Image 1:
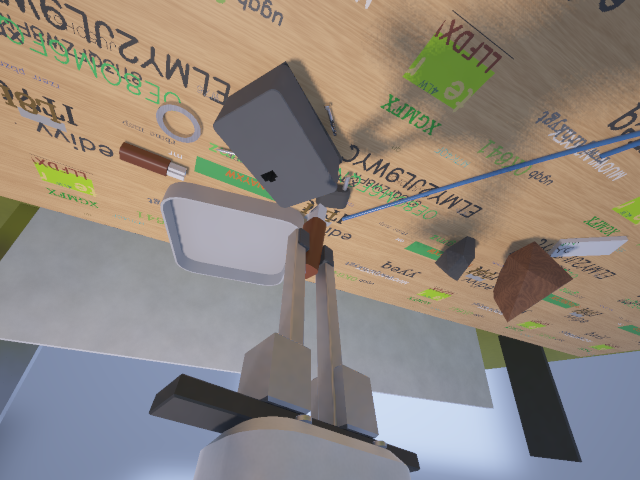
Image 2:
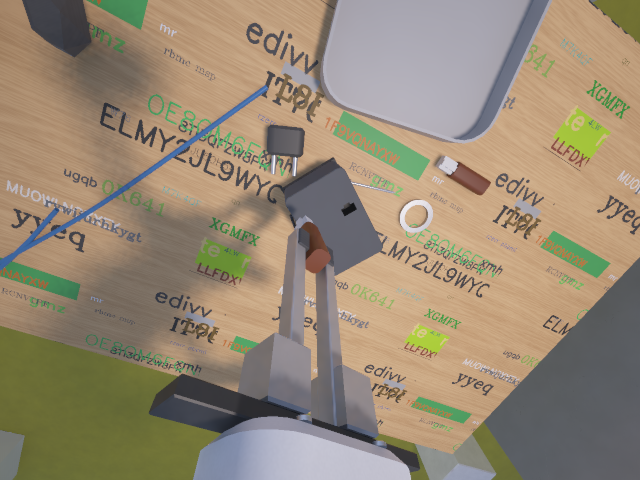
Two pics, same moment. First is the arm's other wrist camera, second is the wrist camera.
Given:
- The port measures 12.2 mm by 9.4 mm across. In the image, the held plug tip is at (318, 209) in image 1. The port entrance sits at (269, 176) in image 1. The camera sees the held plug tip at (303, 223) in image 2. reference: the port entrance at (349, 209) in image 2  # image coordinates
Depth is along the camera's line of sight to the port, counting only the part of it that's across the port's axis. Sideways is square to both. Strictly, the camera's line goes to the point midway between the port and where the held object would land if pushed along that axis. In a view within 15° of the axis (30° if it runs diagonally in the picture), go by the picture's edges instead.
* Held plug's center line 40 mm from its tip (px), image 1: (308, 253)
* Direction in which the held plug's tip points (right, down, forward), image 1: [0.17, -0.77, 0.62]
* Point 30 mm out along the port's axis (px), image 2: (358, 221)
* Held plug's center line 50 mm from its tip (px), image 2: (315, 257)
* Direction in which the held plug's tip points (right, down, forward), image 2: [-0.17, -0.48, 0.86]
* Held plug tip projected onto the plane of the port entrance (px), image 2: (300, 210)
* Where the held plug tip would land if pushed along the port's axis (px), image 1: (322, 180)
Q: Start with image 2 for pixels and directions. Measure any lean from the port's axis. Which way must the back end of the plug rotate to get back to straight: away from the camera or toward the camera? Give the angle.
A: Toward the camera, 4°
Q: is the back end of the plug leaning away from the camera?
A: yes
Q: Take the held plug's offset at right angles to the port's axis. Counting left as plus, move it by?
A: -36.8 mm
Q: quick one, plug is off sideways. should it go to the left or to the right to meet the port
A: to the right
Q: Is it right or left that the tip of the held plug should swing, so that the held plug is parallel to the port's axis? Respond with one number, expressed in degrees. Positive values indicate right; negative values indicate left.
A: 1
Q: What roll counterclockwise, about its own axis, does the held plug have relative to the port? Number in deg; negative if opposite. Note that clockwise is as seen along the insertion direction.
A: 20
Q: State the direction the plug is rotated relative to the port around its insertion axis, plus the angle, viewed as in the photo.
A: counterclockwise, 20°
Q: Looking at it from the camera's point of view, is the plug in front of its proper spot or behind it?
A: front
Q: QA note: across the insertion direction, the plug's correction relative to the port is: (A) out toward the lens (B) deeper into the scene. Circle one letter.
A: B
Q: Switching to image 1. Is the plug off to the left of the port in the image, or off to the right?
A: It's off to the right.
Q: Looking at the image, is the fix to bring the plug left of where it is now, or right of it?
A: The fix is to bring it left.
